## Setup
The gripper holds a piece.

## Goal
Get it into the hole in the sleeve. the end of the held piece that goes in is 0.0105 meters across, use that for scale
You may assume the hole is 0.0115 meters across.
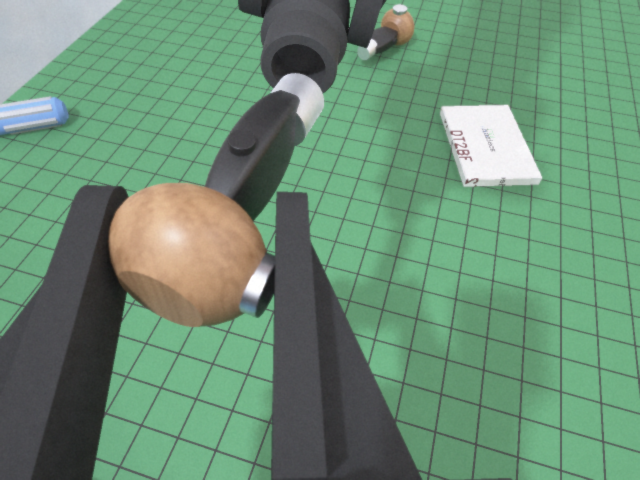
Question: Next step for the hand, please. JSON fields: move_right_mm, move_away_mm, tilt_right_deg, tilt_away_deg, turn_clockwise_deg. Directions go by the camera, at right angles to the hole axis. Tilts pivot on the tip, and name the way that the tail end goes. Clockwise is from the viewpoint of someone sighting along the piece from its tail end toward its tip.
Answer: {"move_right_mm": -1.6, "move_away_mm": -2.3, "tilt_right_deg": 17, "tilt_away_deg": -1, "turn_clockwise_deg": 0}

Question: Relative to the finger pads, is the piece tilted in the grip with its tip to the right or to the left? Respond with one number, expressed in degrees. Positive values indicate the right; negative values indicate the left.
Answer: 24
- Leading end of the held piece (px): (301, 95)
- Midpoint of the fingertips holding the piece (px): (203, 200)
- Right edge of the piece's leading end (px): (323, 104)
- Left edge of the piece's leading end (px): (280, 85)
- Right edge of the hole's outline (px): (325, 74)
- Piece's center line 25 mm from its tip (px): (246, 175)
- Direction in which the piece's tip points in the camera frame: [0.38, -0.75, 0.54]
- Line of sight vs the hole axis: 37 degrees
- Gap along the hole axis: 5.1 mm
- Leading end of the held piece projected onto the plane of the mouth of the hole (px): (304, 79)
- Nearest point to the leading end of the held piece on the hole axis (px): (295, 84)
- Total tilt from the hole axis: 17 degrees
